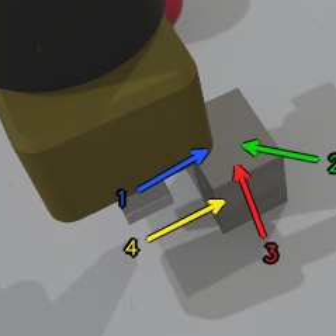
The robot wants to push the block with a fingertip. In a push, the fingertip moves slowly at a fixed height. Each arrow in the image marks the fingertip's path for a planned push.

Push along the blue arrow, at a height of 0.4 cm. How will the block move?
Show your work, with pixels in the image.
The push goes from (139, 189) to (205, 151).
In the image, it goes mostly right.
The center of mass is at (230, 160). Projected to the push's height, it's at (234, 178).
The push's line passes above the center of mass.
Pushing right, above the center of mass, turns it clockwise.
Answer: It slides, and turns clockwise by about 30° (seen from above).
